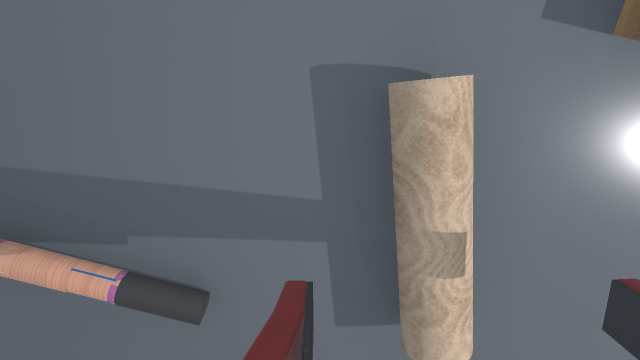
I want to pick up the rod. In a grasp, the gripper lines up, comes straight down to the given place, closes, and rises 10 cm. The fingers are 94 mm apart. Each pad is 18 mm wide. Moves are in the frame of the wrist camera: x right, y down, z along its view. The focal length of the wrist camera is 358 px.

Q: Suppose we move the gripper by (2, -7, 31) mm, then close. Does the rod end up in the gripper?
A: No.

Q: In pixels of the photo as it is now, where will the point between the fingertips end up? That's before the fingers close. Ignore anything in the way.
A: (434, 260)
